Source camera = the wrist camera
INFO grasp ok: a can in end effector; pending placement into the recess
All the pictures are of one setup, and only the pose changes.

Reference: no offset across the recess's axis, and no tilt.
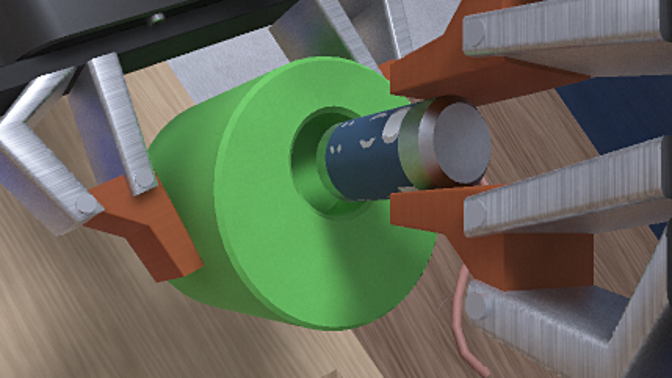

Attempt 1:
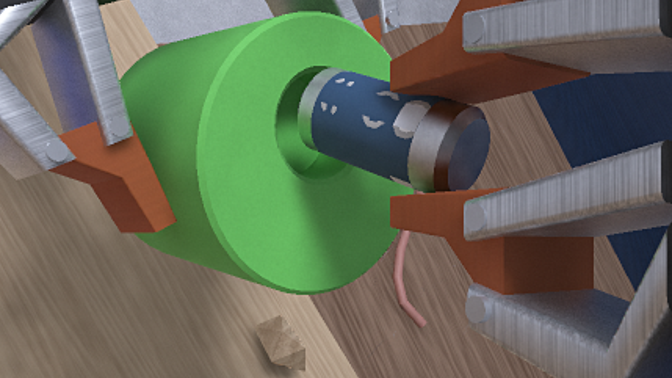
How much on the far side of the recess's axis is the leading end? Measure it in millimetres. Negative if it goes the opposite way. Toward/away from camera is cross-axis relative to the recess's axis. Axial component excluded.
-3.9
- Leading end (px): (320, 107)
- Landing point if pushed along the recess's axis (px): (310, 108)
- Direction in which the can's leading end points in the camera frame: [-0.74, -0.35, 0.57]
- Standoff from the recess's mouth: 4.0 mm

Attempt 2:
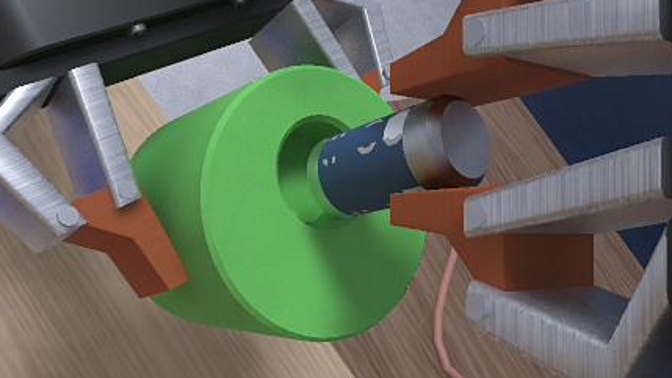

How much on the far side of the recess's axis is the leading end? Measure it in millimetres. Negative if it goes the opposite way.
-1.1
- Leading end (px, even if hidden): (333, 179)
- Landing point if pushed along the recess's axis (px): (323, 181)
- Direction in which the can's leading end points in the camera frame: [-0.64, 0.15, 0.75]
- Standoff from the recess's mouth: 4.0 mm

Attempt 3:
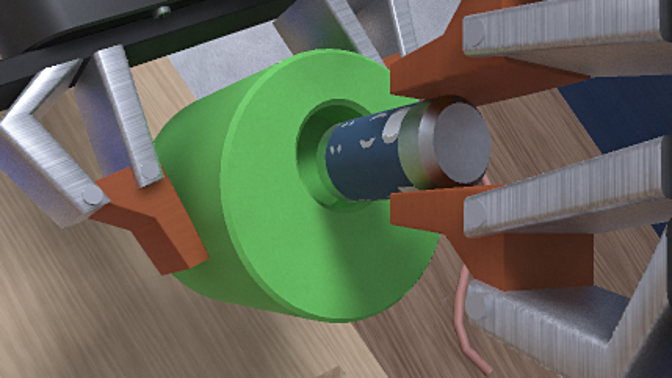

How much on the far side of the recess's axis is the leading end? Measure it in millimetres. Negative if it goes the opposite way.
-1.7
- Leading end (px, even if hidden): (345, 162)
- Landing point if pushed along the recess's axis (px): (340, 163)
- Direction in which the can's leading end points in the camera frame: [-0.54, 0.02, 0.84]
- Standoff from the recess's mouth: 2.3 mm
